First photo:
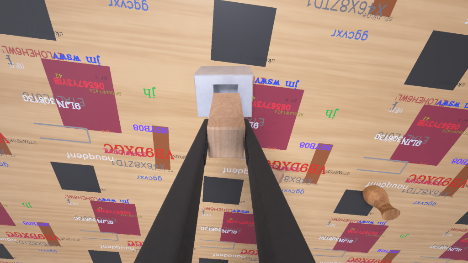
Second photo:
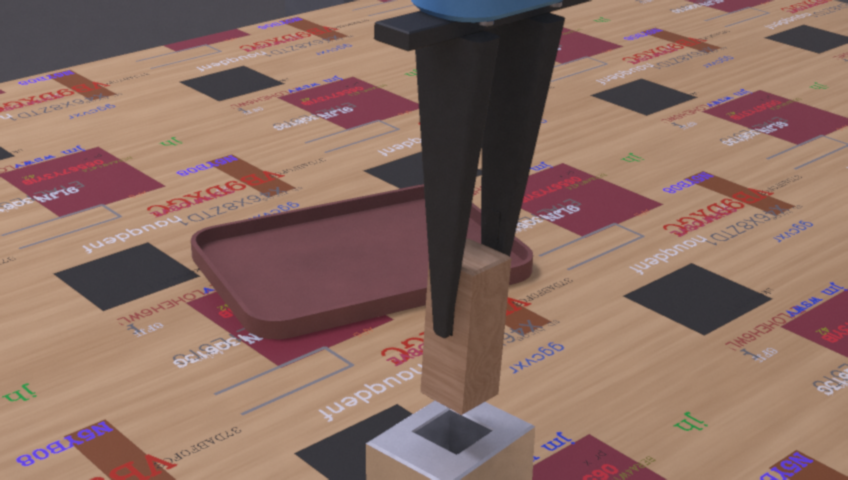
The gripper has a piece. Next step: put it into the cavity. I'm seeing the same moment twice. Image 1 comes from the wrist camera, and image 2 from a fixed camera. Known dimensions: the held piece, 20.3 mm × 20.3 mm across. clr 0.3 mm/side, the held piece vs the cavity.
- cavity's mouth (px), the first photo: [225, 96]
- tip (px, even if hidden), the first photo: [226, 104]
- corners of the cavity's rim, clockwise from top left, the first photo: [213, 84], [237, 84], [237, 107], [214, 107]
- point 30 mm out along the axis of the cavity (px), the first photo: [224, 109]
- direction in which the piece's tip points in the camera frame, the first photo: [-0.03, -0.49, 0.87]
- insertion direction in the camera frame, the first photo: [0.01, -0.47, 0.88]
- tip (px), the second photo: [459, 395]
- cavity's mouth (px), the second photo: [453, 430]
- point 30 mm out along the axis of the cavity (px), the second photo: [455, 361]
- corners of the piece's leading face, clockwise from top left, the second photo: [423, 394], [457, 376], [494, 396], [461, 415]
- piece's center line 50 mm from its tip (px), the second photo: [469, 274]
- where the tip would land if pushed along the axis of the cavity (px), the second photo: [458, 430]
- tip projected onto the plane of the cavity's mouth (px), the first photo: [227, 98]
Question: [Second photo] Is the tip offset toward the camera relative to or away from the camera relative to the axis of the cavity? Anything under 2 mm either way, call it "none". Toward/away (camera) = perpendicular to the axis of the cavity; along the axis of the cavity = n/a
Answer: none
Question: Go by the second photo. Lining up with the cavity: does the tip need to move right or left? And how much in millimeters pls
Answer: left, 1.8 mm
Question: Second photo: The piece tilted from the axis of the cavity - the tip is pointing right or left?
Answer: left
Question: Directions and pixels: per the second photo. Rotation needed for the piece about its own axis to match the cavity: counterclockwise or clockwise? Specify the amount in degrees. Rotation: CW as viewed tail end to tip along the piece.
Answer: counterclockwise, 2°
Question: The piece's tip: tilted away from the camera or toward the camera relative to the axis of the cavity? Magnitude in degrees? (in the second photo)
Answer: toward, 1°
